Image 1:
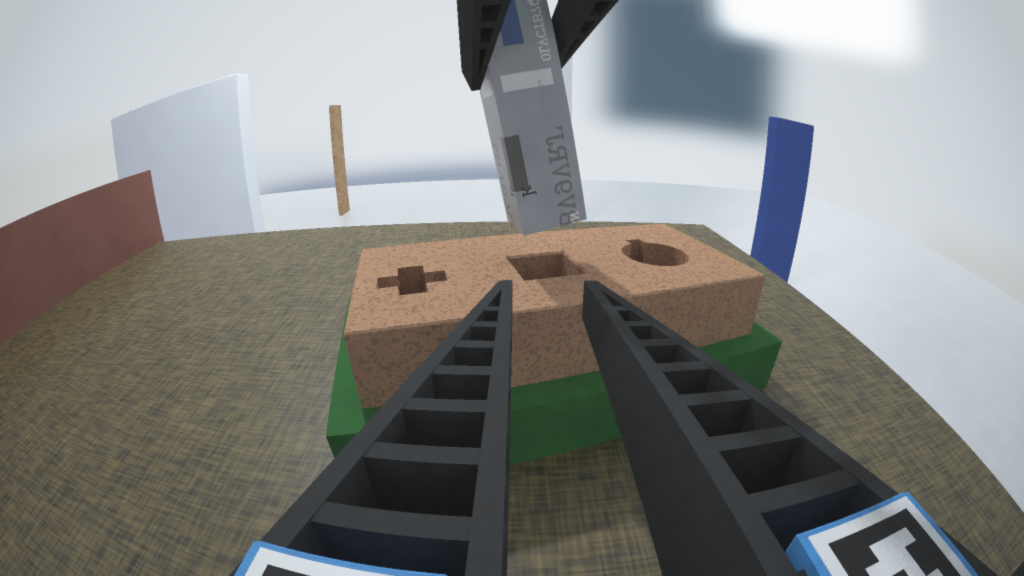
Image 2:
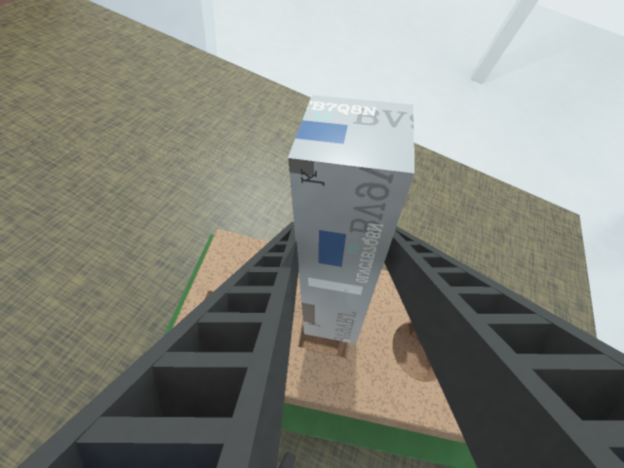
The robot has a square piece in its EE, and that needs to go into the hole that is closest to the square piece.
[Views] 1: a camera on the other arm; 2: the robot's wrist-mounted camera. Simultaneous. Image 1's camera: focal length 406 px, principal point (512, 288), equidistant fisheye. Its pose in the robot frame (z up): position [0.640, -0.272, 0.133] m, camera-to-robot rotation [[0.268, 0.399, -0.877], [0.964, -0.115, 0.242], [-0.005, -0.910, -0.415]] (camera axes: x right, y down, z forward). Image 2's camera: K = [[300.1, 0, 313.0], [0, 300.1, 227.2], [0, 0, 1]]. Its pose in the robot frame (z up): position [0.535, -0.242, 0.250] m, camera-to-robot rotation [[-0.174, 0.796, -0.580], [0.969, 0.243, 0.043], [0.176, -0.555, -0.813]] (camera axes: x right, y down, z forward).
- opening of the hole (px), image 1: (545, 264)
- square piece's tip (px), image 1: (545, 219)
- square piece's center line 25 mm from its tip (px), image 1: (535, 165)
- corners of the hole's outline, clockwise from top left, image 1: (507, 257), (562, 251), (587, 272), (525, 279)
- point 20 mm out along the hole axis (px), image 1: (546, 222)
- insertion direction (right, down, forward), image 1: [0.00, 0.91, 0.42]
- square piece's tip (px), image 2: (333, 313)
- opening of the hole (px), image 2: (325, 327)
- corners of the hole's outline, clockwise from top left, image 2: (307, 300), (350, 311), (345, 357), (298, 346)
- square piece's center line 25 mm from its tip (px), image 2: (336, 294)
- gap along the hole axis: 21 mm
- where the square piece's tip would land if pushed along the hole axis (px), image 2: (326, 324)
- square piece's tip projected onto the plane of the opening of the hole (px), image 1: (544, 262)
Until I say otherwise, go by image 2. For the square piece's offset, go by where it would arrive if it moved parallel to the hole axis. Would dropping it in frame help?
Yes
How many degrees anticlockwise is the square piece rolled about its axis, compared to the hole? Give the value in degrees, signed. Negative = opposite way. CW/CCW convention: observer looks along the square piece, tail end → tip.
-1
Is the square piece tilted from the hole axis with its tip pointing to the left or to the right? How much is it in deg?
10° right
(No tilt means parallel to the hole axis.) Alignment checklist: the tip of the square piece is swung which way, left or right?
right
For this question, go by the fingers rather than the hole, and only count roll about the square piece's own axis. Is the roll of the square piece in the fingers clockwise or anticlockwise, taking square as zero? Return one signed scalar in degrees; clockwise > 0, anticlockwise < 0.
11
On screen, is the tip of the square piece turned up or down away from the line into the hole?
down
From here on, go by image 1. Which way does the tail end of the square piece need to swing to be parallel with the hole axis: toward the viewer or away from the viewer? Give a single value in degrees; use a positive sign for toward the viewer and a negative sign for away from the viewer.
-2
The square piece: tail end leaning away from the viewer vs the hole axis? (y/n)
no
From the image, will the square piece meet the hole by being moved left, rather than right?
No
